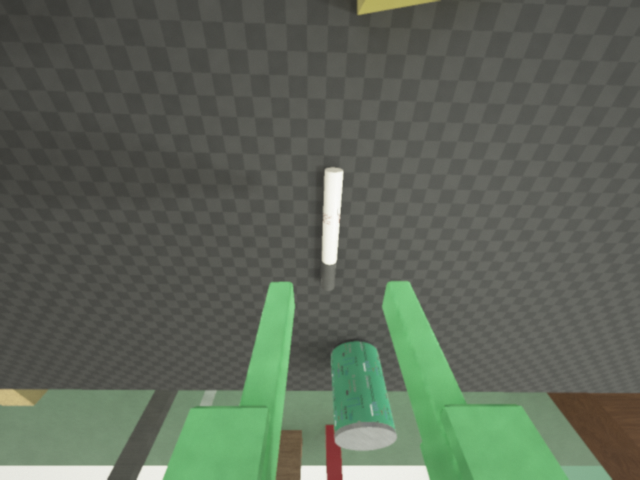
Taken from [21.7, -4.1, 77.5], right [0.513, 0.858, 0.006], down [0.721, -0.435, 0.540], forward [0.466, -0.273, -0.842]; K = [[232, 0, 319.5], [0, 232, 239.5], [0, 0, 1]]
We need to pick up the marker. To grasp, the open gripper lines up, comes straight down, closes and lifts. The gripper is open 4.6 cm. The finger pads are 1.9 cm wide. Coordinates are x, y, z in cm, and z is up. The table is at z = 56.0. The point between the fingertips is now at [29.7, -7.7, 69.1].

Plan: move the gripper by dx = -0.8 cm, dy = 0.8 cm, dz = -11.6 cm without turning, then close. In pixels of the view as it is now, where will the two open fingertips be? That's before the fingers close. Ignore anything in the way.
[307, 191] and [358, 190]

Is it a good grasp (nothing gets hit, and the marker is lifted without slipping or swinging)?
No.

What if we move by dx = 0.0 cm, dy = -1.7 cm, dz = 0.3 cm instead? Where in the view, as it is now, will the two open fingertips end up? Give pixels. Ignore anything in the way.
[265, 311] and [354, 311]

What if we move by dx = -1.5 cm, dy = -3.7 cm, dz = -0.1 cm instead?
[219, 302] and [307, 301]

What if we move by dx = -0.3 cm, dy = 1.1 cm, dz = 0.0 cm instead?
[309, 282] and [403, 281]

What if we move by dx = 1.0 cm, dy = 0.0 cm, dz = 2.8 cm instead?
[301, 358] and [409, 357]
